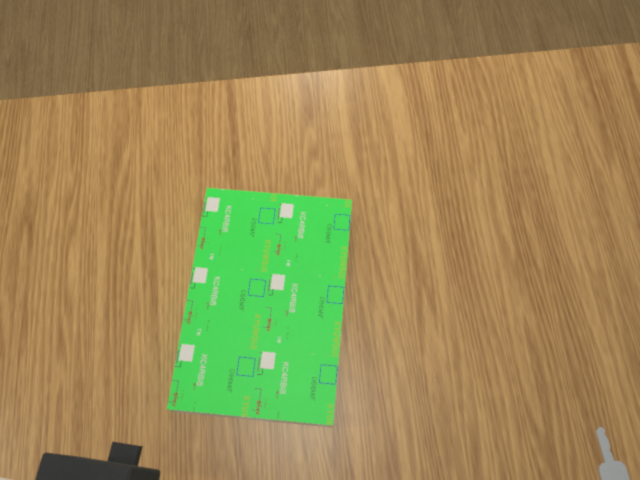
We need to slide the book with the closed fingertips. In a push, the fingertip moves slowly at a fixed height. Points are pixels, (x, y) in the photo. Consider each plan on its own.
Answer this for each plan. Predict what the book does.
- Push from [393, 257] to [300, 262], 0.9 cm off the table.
It slides, and turns counterclockwise by about 10° (seen from above).
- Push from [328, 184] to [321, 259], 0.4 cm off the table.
It slides, and turns clockwise by about 10° (seen from above).
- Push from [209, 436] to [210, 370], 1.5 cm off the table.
It slides, and turns clockwise by about 10° (seen from above).
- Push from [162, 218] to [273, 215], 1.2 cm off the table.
It slides, and turns clockwise by about 25° (seen from above).
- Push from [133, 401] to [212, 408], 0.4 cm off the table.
It slides, and turns counterclockwise by about 15° (seen from above).
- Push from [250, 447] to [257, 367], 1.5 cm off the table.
It slides along with almost no turn.
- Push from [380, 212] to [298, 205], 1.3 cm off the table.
It slides, and turns counterclockwise by about 20° (seen from above).
